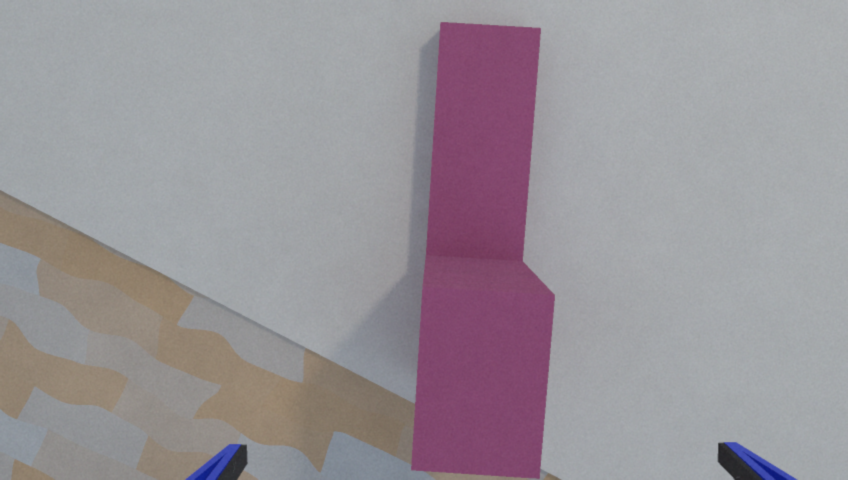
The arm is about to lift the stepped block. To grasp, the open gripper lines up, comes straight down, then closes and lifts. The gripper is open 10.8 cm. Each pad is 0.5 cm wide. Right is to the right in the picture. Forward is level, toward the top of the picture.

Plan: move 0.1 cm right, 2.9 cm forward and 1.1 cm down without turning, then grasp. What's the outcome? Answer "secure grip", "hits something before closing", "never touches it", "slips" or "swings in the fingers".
secure grip

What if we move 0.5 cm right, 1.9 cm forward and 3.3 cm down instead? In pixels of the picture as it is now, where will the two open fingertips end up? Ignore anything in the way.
[295, 338] and [686, 335]

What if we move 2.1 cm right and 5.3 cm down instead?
[363, 380] and [712, 378]

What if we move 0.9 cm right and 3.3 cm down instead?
[312, 405] and [698, 403]

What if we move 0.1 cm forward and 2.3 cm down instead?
[271, 413] and [681, 411]
